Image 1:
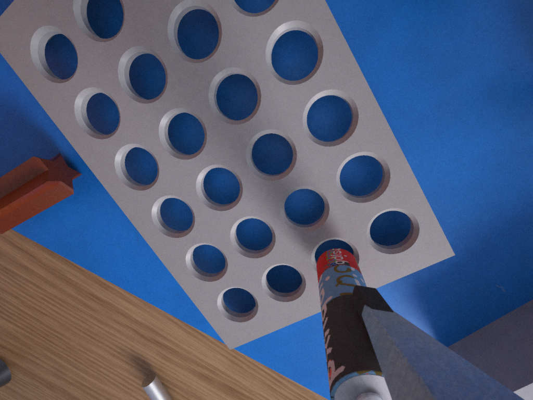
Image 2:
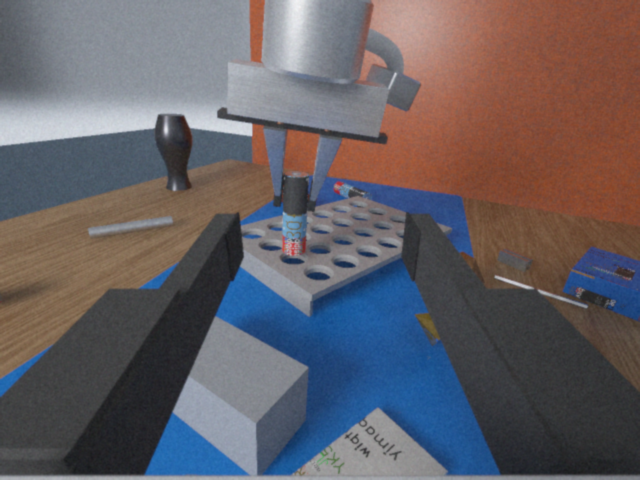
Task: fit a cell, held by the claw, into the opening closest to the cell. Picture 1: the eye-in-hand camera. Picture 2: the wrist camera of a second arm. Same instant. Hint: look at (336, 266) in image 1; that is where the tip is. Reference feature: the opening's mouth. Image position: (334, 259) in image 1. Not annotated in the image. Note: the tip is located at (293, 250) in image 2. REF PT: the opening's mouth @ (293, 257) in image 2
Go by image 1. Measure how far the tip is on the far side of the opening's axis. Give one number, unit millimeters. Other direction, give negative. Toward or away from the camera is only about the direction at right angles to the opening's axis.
0.0

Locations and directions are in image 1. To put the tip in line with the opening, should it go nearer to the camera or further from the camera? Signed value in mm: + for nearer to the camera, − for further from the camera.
0.0
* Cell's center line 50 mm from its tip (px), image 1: (355, 342)
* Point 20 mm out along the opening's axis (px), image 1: (340, 280)
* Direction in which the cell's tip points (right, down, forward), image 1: [0.12, -0.29, 0.95]
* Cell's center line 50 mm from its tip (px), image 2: (295, 197)
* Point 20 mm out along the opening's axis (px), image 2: (294, 237)
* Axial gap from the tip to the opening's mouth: 7.3 mm
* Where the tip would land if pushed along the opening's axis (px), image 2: (293, 257)
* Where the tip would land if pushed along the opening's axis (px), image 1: (334, 259)
